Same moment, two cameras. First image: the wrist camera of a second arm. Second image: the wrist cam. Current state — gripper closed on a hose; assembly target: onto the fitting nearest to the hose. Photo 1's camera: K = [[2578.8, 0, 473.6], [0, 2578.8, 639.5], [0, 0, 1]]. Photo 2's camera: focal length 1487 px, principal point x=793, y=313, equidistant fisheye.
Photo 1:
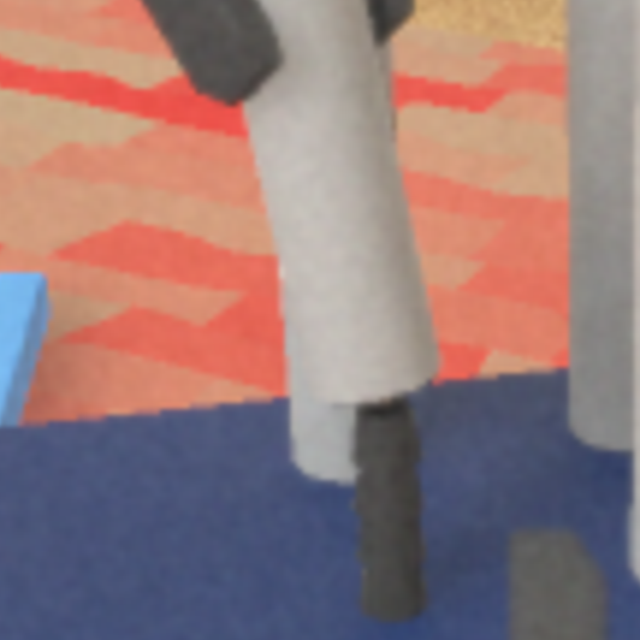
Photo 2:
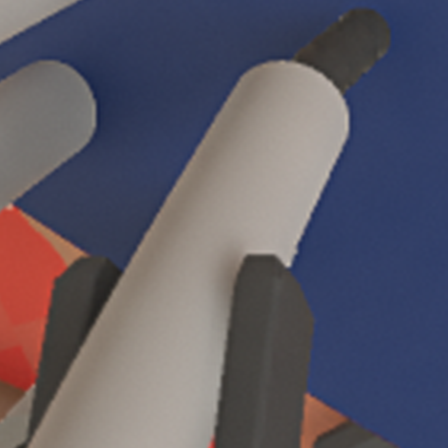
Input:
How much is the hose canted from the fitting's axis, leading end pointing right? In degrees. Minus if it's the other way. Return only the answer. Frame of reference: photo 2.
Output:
-1
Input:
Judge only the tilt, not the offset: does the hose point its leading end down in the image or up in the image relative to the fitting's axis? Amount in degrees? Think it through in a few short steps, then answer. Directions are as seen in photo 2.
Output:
Leading end at x=290, y=113
30 mm back along its center line: x=161, y=363
If it were straight, that would be at x=131, y=267
The difference has a component of 102.4 px down in the image
At about 15.37 px/mm, that's 102.4 / 15.37 = 6.7 mm
Its rear end leans asin(6.7 / 30) = 13° that way, so its leading end points up in the image
So: up, 13°
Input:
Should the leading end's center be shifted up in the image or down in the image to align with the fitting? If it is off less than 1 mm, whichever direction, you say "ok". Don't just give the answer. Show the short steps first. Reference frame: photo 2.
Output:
Leading end at x=290, y=113, fitting at x=304, y=88
Gap along the axis ≈ 1.1 mm
Pushed straight on, it lands at x=295, y=109
Its miss has a component of 20.6 px down in the image
Scale that way ≈ 12.4 px/mm
Offset = 20.6 / 12.4 = 1.7 mm
So: up
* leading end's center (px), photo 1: x=376, y=381
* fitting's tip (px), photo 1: x=384, y=407
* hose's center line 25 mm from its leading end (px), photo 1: x=298, y=30
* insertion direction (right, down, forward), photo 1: [0.03, 0.84, 0.55]
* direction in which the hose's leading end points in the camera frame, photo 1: [0.19, 0.89, 0.41]
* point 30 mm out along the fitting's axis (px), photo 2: x=148, y=234
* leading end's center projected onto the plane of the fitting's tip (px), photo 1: x=377, y=395
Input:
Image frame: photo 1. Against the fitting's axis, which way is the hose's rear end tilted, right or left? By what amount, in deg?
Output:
left, 9°
